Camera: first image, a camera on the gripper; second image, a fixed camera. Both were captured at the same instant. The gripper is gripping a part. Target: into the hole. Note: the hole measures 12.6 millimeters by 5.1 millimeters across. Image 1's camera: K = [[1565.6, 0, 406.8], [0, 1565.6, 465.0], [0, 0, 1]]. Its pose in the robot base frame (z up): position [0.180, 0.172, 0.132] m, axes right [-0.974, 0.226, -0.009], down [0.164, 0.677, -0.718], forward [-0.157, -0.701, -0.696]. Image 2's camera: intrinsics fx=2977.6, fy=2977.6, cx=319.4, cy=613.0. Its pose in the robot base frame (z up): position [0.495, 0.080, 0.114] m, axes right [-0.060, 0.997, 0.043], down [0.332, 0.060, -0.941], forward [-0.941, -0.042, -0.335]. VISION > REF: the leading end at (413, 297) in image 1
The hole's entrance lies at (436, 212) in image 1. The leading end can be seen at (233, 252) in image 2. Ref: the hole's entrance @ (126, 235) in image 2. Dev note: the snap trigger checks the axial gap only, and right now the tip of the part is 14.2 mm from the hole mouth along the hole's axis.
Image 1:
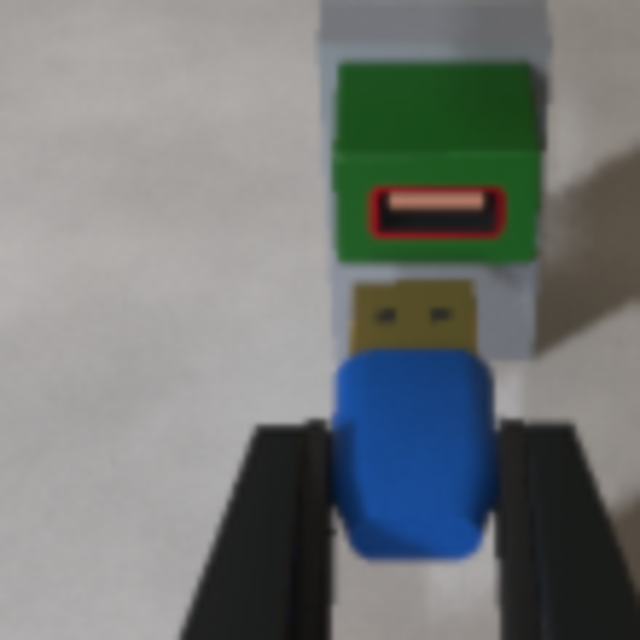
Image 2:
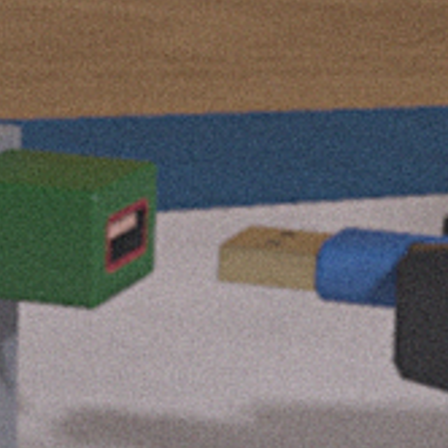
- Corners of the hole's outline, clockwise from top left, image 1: (376, 192), (497, 191), (496, 231), (377, 232)
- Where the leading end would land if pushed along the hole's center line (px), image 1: (412, 213)
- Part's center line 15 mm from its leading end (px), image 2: (356, 265)
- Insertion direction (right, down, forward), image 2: [-0.96, -0.13, 0.25]
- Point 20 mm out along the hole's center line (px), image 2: (287, 252)
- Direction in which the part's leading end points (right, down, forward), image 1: [0.00, -0.70, 0.72]
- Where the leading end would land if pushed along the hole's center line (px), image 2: (119, 240)
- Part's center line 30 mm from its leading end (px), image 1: (415, 516)
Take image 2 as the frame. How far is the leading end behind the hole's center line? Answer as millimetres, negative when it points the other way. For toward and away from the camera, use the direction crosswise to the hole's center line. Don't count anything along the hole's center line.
-2.4
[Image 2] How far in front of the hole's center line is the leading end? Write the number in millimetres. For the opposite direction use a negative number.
2.4
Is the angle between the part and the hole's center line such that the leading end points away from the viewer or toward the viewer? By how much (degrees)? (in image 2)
0°
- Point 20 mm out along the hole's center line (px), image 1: (440, 333)
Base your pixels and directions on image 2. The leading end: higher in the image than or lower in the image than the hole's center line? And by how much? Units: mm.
Lower, 0.7 mm
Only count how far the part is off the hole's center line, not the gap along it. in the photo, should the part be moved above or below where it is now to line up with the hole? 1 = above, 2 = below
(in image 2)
1
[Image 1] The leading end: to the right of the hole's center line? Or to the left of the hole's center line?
Left
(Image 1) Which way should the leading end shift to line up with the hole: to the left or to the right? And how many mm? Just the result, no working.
Right, 2.5 mm
